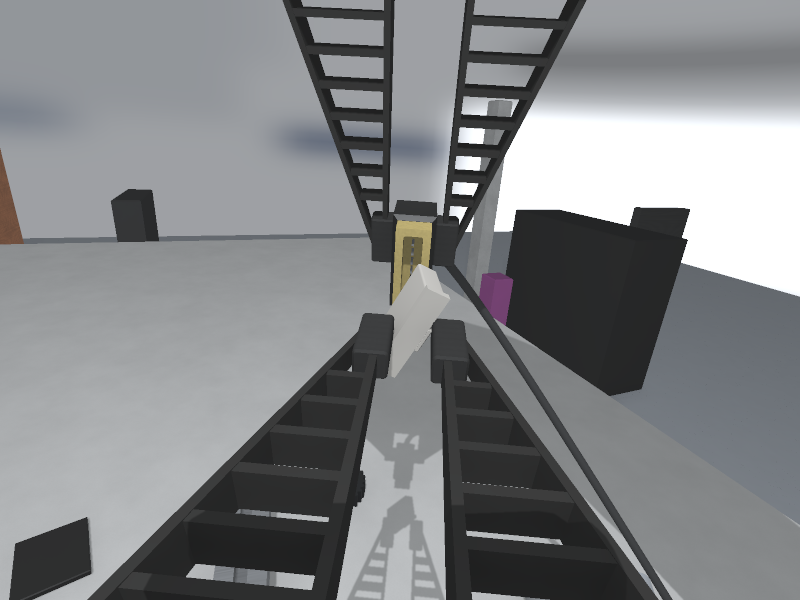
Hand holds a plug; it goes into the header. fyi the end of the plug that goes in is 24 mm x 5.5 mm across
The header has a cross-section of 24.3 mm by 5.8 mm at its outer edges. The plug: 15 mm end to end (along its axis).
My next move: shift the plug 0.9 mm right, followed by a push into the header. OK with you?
Not yet. Swing the plug's tail end 9 deg left, pivoting on its leading end. Roll it 27 deg counterclockwise, as seen from its tail end. Then make that move, and slide it straight in.

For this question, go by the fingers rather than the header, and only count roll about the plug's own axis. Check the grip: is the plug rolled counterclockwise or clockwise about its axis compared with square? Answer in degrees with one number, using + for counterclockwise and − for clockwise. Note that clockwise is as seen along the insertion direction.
-27

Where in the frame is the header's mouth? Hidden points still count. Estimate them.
[410, 274]

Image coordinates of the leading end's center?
[404, 303]

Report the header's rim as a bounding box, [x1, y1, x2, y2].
[399, 236, 423, 310]

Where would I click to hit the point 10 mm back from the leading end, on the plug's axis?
[408, 324]

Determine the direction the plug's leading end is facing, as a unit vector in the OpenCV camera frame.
[-0.09, -0.51, 0.86]

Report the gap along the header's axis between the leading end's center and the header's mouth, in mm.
18.0

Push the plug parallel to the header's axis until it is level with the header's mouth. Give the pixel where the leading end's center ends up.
[407, 274]

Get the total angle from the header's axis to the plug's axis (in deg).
9
